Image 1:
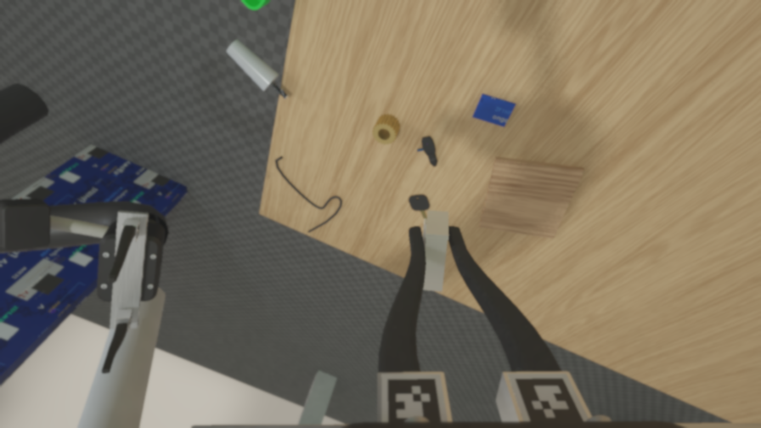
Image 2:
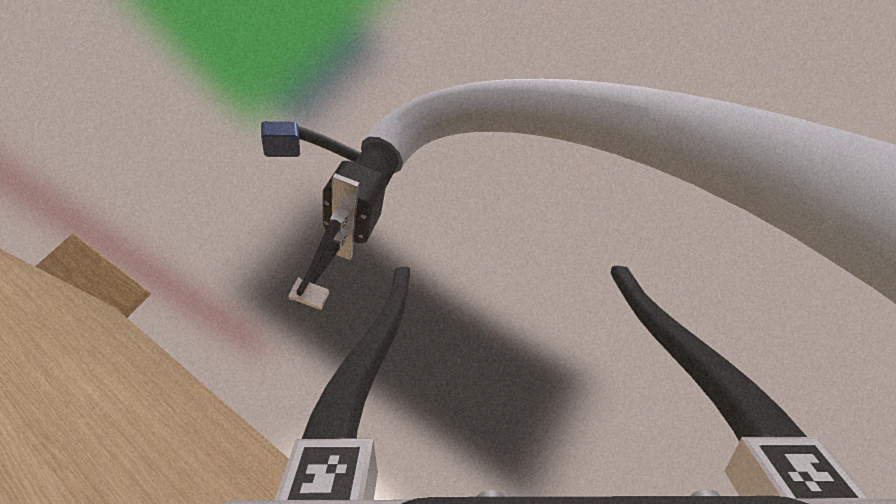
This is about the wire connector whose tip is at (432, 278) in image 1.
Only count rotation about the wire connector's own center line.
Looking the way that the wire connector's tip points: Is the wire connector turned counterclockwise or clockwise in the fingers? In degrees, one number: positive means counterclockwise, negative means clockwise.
-9

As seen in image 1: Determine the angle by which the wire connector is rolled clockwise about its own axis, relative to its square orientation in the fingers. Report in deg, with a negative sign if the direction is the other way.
9

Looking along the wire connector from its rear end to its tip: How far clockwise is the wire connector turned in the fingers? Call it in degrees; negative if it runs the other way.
9
